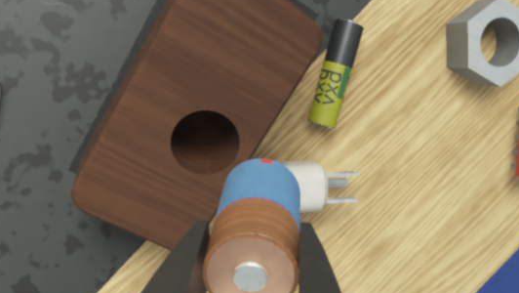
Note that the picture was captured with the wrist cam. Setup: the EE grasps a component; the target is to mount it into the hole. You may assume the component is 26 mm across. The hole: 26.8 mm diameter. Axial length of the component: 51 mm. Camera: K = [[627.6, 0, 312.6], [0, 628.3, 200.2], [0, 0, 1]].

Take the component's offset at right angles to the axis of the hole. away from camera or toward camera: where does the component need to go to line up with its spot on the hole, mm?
toward camera, 6 mm
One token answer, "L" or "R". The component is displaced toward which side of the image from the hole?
R
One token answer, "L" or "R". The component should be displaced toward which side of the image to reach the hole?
L
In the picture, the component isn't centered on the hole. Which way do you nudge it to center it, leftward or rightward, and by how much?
Leftward, 16 mm
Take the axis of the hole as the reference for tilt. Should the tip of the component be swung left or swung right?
It should be swung left.
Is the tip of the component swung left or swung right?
It's swung right.
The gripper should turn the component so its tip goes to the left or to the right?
So the tip goes to the left.
